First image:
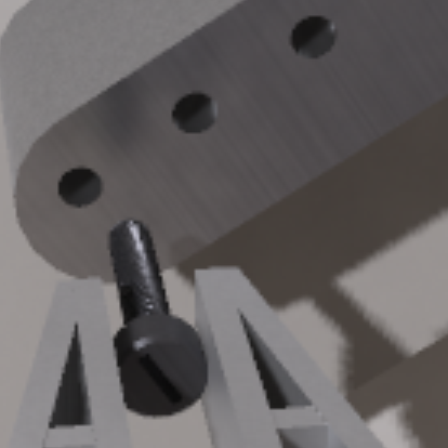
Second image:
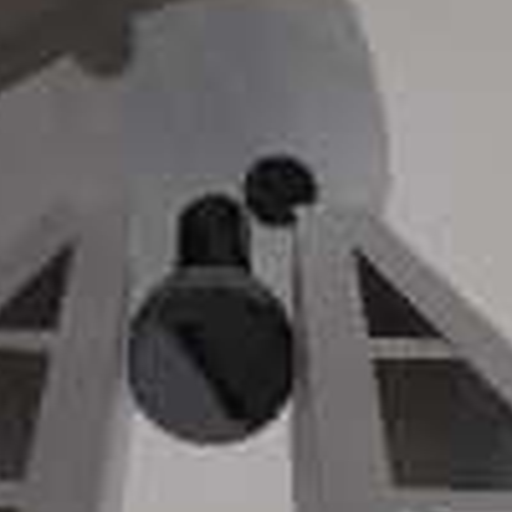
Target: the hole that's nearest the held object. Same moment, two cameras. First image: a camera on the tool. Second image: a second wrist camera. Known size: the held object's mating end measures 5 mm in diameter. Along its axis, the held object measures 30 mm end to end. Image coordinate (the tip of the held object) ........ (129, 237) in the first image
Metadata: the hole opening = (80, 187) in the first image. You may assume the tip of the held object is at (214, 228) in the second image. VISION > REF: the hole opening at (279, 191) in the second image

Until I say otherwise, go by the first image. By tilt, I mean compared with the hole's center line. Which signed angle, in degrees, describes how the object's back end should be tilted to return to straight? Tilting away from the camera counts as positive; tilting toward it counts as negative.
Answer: +3°
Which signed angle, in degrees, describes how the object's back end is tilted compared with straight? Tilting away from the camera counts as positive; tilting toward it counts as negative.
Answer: -3°
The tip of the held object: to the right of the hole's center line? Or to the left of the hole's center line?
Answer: right
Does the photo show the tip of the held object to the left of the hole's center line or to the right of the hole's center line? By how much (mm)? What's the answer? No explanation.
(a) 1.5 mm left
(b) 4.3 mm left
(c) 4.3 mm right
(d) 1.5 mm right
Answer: c
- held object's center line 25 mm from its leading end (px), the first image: (155, 354)
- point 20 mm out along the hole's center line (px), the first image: (98, 275)
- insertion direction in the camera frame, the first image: [-0.10, -0.47, 0.88]
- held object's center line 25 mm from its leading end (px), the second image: (211, 344)
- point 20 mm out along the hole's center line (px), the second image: (279, 258)
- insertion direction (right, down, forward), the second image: [0.02, -0.15, 0.99]
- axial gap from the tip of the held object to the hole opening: 12.5 mm
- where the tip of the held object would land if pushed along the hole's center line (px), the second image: (218, 189)
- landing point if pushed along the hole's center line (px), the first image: (116, 184)
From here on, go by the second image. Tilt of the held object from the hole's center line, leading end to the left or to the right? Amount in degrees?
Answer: left, 1°
